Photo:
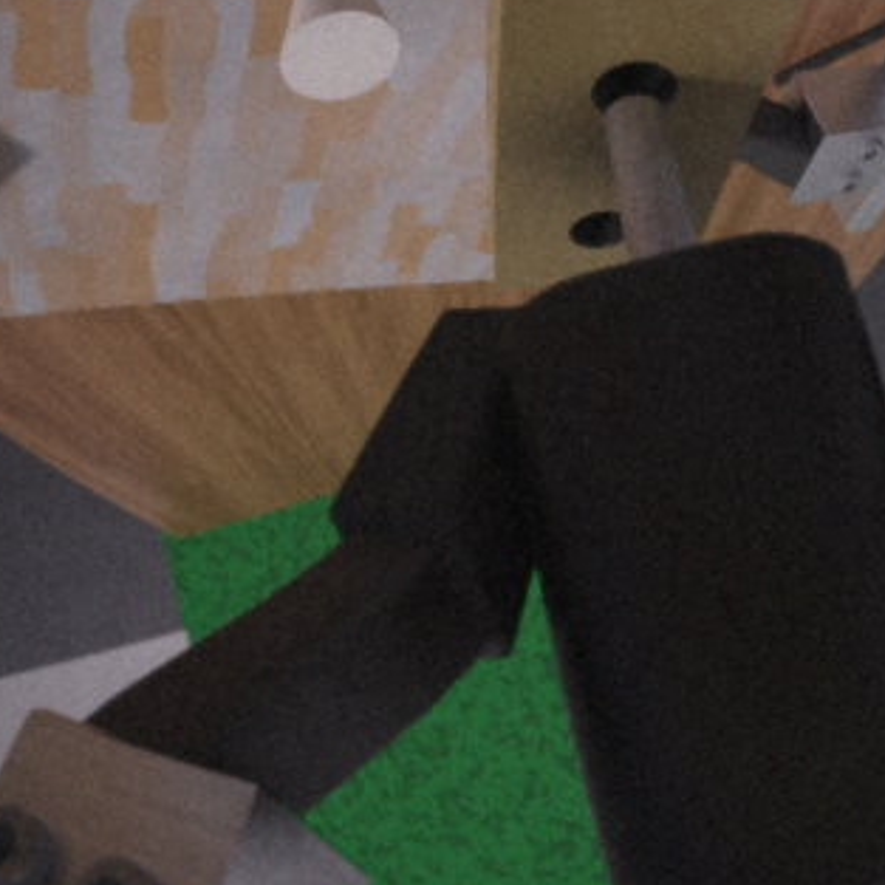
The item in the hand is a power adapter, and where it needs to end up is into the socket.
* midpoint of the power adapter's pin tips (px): (653, 181)
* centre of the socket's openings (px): (616, 168)
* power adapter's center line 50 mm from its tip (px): (812, 830)
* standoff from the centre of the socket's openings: 0.2 cm
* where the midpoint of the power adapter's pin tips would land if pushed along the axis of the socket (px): (650, 164)
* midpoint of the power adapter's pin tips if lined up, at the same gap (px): (619, 185)
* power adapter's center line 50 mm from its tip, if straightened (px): (792, 835)
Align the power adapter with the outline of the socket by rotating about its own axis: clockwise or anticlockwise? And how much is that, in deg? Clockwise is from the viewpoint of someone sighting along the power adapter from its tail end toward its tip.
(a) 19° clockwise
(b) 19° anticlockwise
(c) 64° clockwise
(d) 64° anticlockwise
a
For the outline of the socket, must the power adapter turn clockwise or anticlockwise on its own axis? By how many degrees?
clockwise, 19°
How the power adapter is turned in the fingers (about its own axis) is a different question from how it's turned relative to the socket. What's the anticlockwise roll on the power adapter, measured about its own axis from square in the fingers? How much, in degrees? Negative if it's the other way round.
-1
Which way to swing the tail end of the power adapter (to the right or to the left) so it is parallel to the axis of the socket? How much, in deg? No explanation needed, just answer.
left, 2°
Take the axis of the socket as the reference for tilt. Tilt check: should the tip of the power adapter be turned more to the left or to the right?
right
